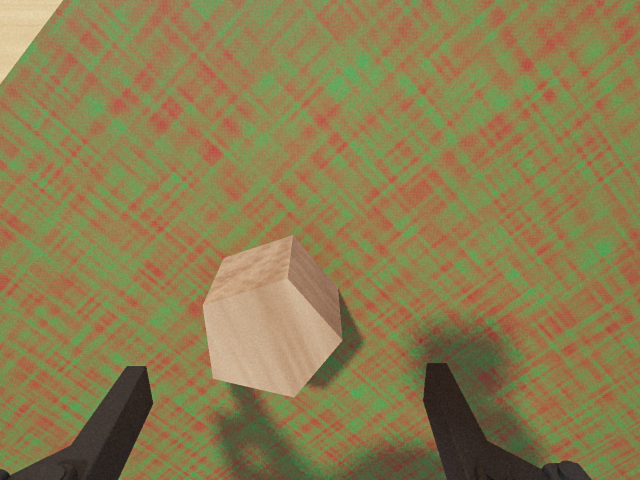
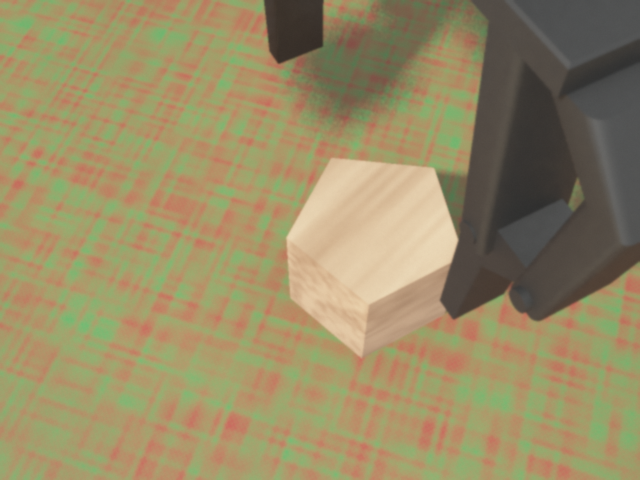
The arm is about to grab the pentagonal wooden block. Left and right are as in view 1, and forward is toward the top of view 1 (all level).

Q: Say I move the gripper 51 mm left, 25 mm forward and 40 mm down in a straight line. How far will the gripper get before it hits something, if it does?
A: About 34 mm
